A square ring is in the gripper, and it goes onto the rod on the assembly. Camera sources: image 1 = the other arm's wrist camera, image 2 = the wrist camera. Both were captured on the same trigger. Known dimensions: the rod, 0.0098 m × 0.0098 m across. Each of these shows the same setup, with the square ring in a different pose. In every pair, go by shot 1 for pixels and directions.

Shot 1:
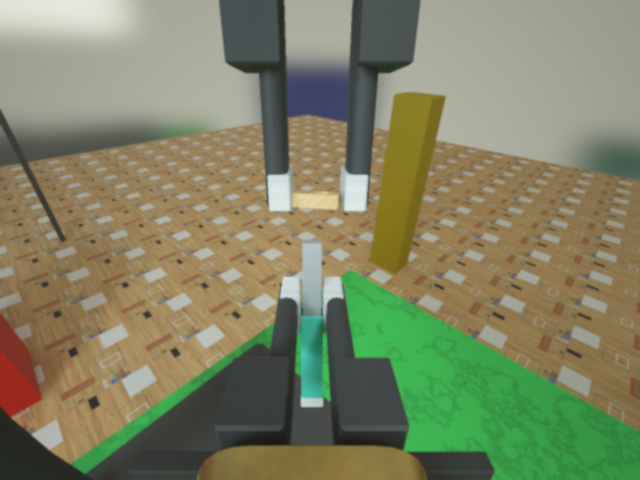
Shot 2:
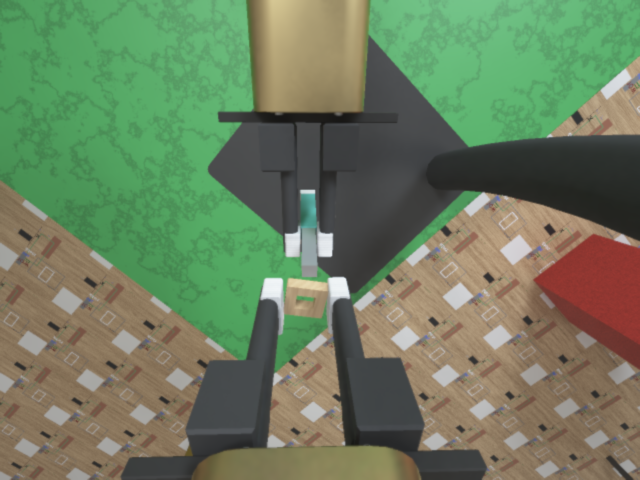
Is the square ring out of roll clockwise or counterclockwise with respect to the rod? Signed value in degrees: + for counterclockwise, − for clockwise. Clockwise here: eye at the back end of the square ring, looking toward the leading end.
-8

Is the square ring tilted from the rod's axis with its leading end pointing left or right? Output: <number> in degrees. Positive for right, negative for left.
-2

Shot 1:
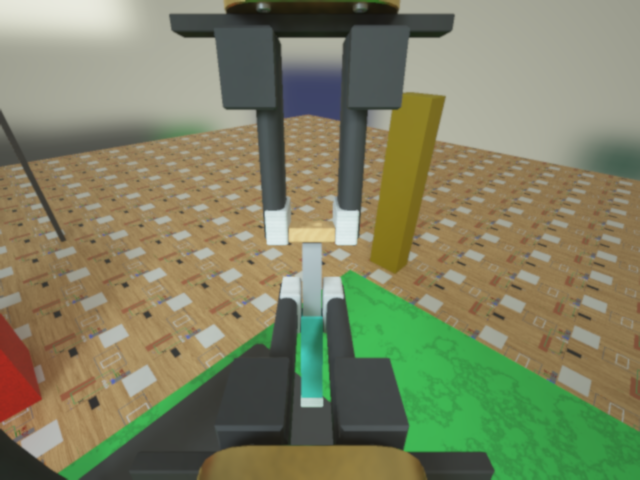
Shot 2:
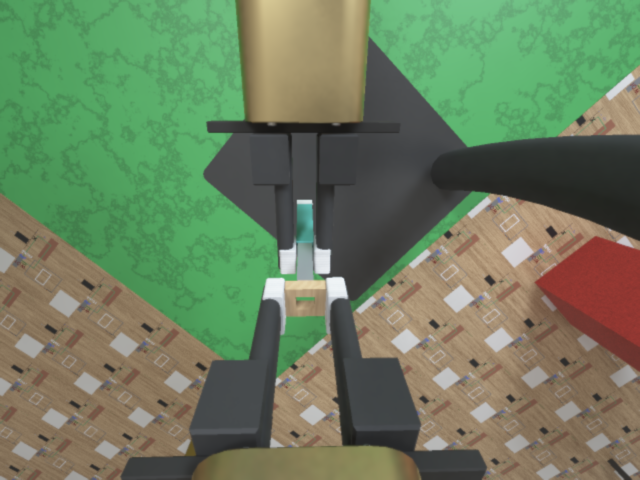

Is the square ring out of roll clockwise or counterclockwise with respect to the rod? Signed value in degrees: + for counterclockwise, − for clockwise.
0

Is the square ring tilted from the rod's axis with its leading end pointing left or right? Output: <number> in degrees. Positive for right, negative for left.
0

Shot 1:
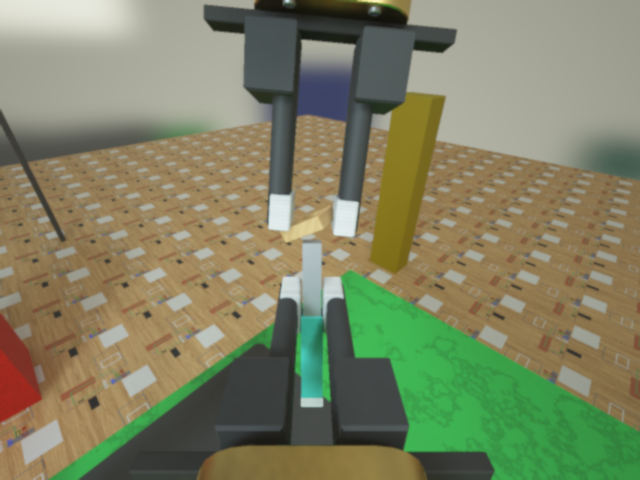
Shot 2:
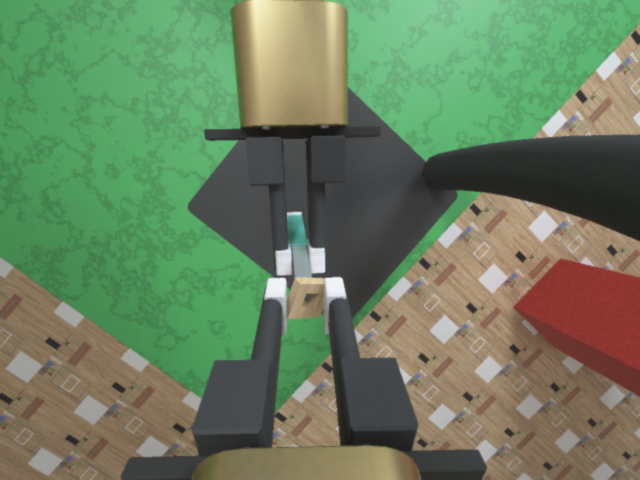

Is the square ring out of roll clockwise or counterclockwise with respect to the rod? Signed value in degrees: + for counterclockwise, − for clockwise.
-23

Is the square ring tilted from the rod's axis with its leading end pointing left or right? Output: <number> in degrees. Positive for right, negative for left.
24

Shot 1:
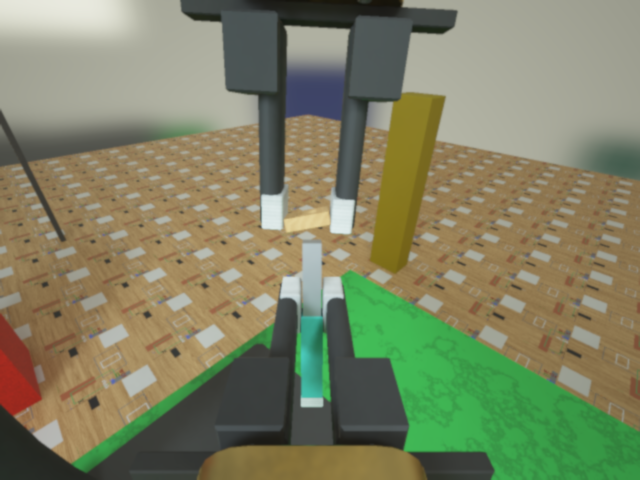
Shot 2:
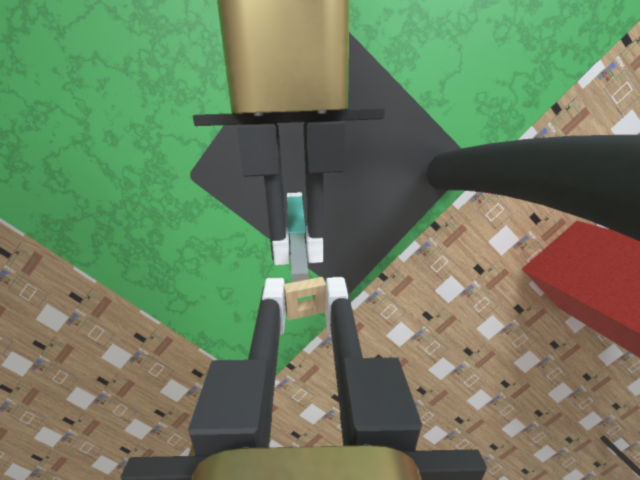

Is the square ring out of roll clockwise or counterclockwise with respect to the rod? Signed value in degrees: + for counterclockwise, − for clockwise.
0

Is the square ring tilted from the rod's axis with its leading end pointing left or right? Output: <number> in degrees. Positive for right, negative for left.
10

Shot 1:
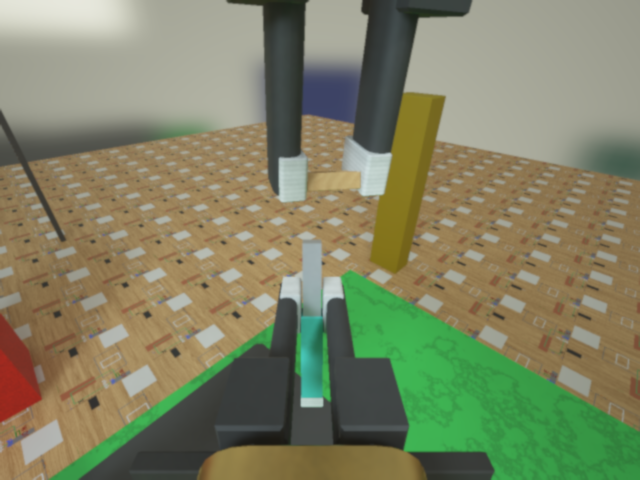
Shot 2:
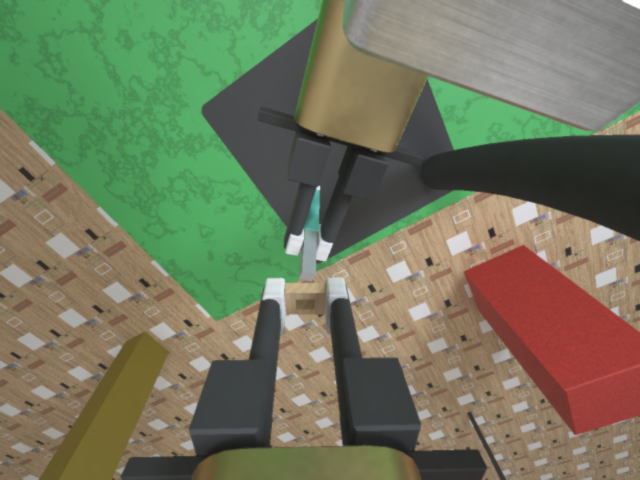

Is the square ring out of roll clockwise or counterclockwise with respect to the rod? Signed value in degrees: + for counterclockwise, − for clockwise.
16

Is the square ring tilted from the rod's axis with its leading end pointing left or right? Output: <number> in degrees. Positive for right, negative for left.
1

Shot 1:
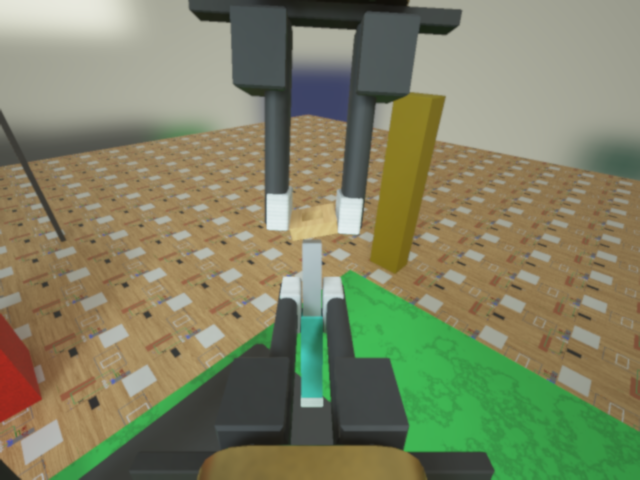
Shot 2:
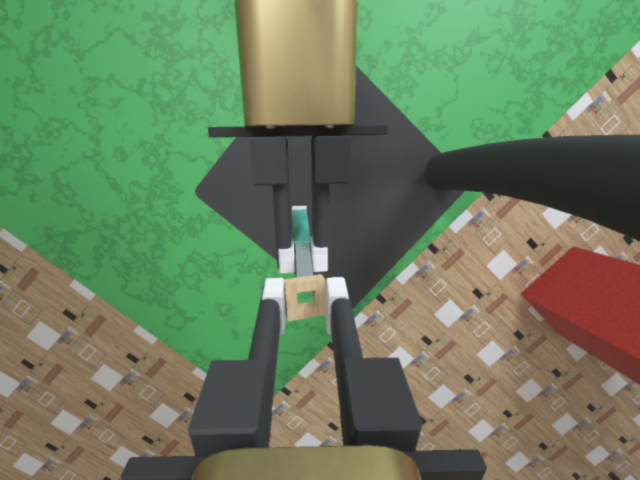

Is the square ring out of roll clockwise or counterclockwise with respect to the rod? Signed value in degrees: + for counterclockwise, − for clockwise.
0

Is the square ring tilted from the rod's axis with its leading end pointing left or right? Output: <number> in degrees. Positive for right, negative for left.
10
